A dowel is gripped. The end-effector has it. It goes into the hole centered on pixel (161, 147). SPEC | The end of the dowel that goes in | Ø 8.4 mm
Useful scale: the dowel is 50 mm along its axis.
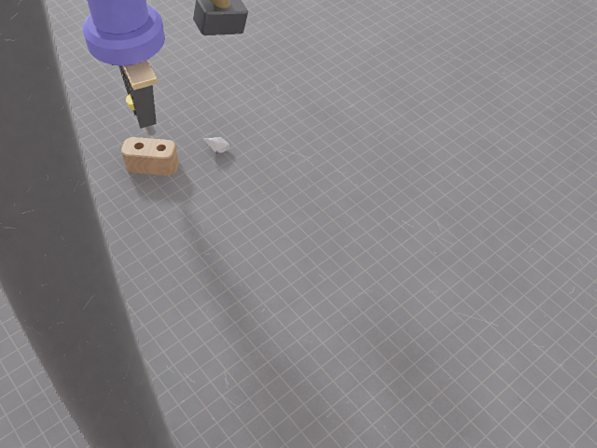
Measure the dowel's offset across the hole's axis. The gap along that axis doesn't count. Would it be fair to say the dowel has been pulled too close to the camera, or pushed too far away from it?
pushed

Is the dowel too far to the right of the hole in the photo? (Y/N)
N
